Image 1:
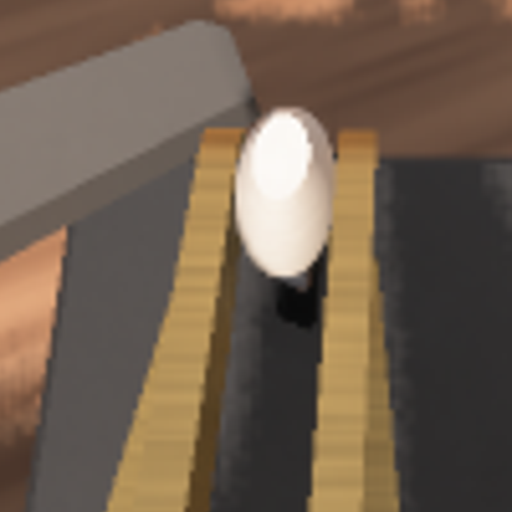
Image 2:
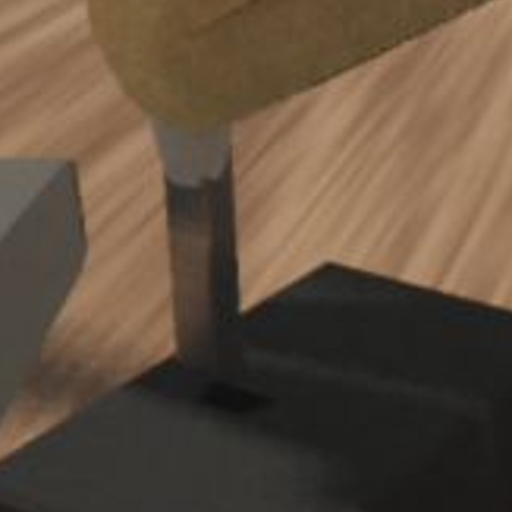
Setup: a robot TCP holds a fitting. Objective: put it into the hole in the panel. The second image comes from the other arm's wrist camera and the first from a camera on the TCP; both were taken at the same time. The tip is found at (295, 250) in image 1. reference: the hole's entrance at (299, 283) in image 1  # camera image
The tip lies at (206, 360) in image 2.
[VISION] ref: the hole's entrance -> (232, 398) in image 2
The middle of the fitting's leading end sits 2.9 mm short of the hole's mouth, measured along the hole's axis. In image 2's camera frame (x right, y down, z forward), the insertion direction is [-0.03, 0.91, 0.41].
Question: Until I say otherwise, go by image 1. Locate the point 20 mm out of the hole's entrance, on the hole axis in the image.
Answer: (289, 253)
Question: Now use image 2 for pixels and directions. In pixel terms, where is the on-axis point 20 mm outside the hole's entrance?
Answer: (215, 153)
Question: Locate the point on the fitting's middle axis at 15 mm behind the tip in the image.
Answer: (194, 175)
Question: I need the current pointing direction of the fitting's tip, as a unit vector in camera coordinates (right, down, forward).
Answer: [-0.04, 0.92, 0.40]
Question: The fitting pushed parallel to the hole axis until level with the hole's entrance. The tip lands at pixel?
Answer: (208, 393)
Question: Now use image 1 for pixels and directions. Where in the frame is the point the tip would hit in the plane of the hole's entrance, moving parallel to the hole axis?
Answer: (296, 254)
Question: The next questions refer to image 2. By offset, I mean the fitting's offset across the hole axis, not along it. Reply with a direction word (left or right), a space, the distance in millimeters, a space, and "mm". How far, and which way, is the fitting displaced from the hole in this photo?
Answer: left 1.7 mm
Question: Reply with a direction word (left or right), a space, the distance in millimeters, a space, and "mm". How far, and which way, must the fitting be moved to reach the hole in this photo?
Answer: right 1.7 mm
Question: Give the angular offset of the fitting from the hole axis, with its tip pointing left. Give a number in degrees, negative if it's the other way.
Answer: 1
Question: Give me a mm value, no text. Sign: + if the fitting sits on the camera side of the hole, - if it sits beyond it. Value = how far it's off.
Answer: -1.0
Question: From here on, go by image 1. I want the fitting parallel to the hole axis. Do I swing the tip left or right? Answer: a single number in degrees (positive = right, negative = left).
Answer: 1
